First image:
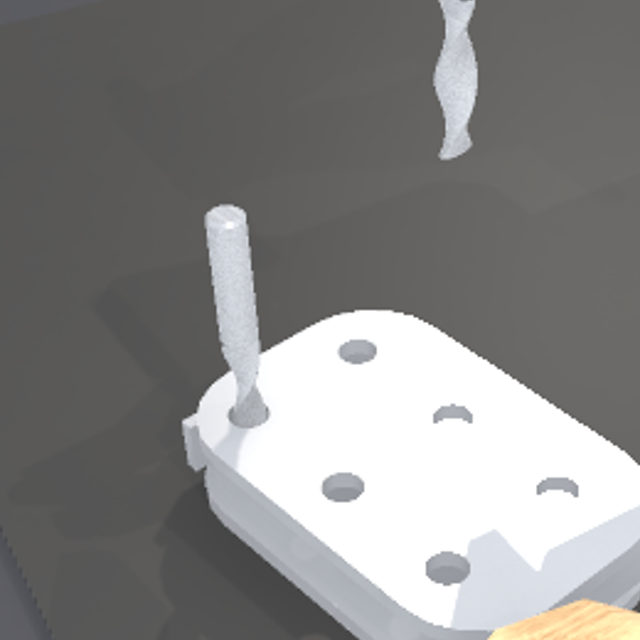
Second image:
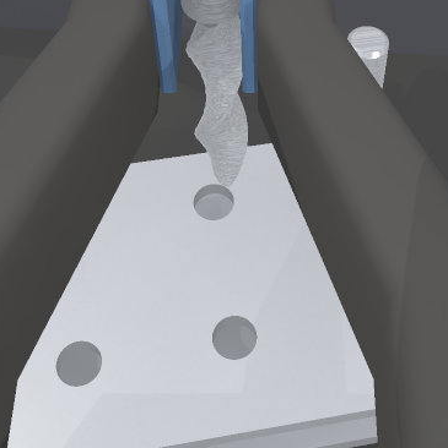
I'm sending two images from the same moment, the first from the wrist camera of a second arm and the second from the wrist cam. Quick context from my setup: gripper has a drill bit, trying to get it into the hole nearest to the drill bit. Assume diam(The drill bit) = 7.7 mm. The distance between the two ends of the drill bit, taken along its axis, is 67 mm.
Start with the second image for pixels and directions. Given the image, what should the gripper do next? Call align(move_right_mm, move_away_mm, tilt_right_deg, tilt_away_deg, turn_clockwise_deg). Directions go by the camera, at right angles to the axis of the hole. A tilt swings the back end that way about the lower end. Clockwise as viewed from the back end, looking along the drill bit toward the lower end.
align(0.3, 0.2, 0, 0, 0)
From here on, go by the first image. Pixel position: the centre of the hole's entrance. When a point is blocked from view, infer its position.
(452, 417)
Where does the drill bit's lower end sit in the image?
(455, 150)
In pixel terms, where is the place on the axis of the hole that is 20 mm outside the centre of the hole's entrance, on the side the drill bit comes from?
(453, 343)
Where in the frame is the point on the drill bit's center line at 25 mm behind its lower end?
(455, 24)
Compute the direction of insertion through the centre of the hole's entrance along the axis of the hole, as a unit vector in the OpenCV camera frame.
[0.00, 0.73, 0.68]
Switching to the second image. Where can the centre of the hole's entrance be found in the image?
(234, 337)
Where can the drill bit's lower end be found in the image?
(223, 164)
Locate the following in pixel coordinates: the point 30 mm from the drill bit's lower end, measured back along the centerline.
(215, 39)
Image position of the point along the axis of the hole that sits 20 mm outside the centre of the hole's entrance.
(232, 293)
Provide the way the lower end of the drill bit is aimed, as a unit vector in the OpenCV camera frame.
[0.00, 0.67, 0.74]
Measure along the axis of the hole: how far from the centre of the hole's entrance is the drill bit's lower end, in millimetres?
65 mm
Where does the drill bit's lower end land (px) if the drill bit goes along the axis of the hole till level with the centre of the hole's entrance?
(232, 338)
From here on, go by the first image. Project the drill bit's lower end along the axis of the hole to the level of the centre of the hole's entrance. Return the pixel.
(454, 418)
